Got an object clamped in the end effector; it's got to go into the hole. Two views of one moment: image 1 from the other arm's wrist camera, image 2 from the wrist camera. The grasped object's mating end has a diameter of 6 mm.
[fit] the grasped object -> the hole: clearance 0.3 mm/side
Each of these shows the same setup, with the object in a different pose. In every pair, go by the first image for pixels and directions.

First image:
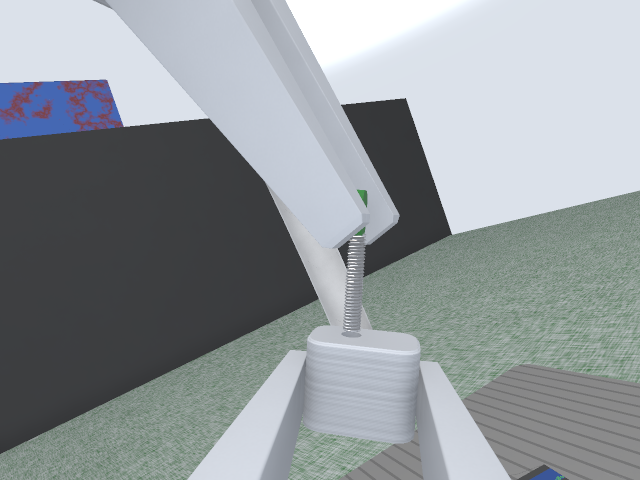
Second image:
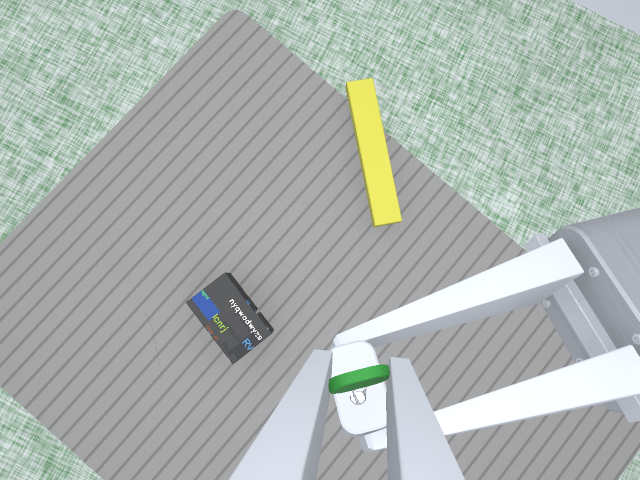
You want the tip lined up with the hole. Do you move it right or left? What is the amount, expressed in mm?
0.0 mm

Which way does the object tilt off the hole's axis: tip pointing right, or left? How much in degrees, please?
0°

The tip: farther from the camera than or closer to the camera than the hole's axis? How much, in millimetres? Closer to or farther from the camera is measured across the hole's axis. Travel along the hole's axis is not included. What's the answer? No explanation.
0.0 mm

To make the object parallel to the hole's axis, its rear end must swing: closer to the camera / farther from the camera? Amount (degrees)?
0°
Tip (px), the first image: (351,329)
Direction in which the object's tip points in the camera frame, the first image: [-0.06, 1.00, 0.08]
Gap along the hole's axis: 1.6 mm

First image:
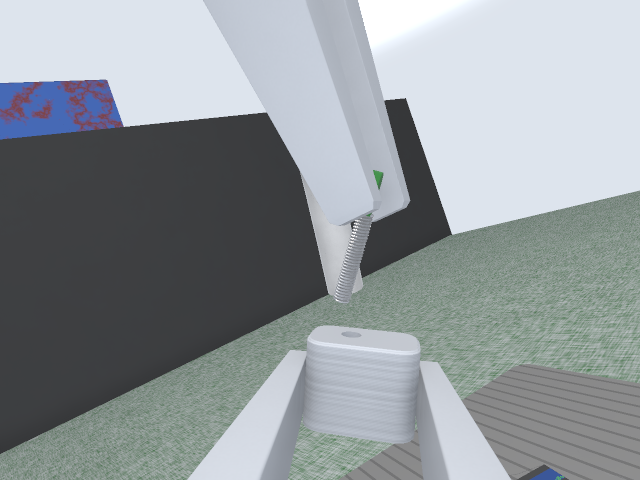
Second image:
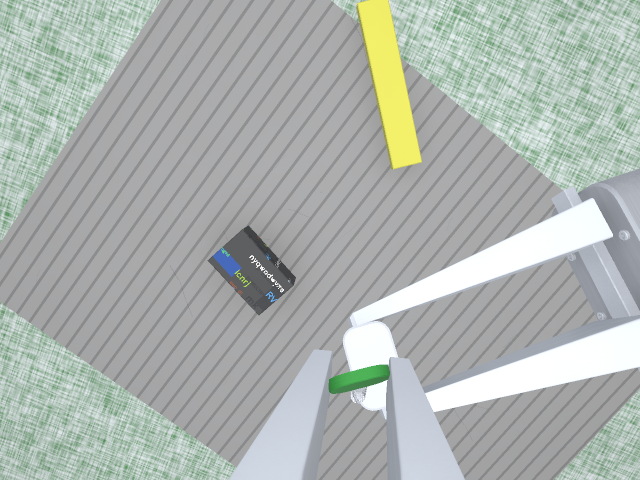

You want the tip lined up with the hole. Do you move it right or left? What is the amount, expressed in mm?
Right, 4.1 mm

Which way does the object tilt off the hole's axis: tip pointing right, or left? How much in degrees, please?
Left, 12°

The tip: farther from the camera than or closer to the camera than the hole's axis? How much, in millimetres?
Farther, 8.5 mm

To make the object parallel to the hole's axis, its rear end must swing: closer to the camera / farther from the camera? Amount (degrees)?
Farther, 9°
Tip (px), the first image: (341,299)
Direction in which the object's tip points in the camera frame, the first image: [-0.24, 0.94, 0.24]
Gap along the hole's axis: 9.4 mm
